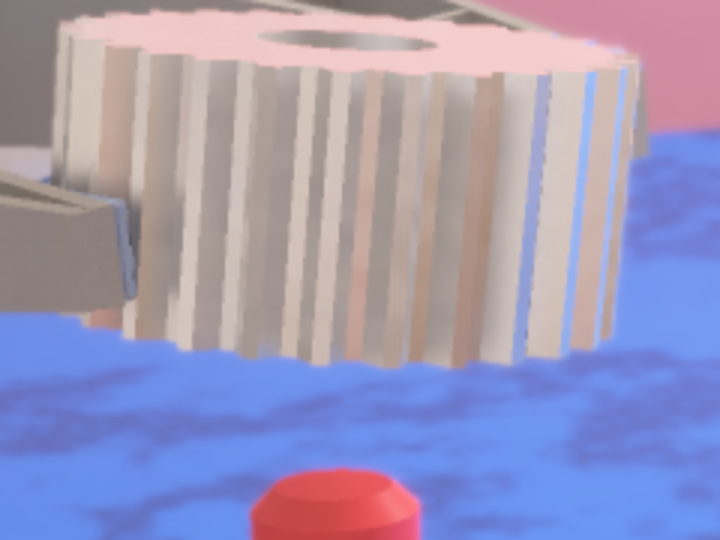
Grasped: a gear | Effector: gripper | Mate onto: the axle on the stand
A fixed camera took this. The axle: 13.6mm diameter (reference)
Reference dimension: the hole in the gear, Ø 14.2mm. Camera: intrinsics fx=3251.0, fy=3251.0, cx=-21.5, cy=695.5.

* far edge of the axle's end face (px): [332, 468]
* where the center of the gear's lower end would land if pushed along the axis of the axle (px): [333, 484]

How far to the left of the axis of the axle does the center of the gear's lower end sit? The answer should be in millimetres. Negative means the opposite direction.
0

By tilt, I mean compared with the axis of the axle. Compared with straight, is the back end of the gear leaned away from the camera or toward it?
Away from the camera

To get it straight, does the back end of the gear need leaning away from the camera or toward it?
Toward the camera
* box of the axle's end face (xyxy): [273, 468, 392, 500]
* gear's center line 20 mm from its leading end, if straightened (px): [316, 55]
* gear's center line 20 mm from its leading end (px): [346, 54]
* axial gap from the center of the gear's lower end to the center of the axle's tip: 14 mm
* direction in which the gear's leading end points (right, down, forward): [-0.04, 0.95, 0.30]
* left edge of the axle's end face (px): [273, 487]
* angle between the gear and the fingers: 93°
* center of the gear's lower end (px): [326, 311]
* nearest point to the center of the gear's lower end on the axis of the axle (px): [326, 311]
